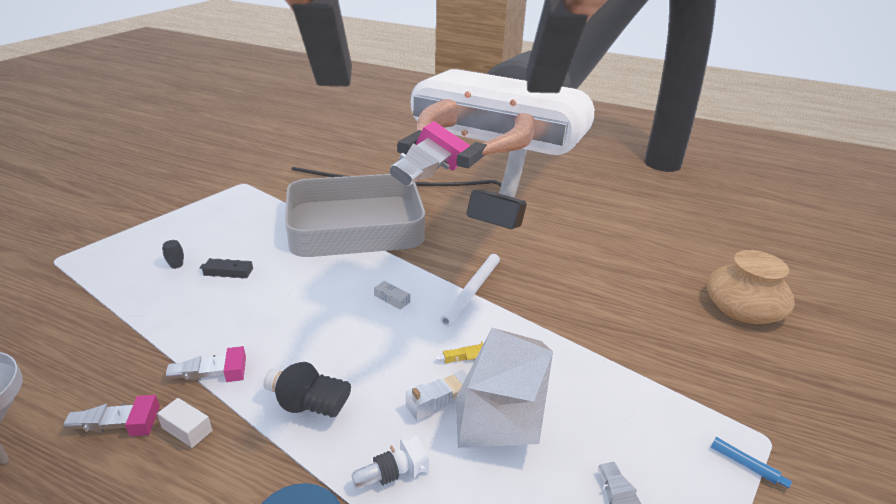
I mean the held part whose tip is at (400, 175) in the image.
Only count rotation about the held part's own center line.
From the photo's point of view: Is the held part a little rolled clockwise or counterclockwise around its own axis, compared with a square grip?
Clockwise

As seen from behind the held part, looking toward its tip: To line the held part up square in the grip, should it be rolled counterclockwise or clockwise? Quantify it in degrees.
23 degrees clockwise
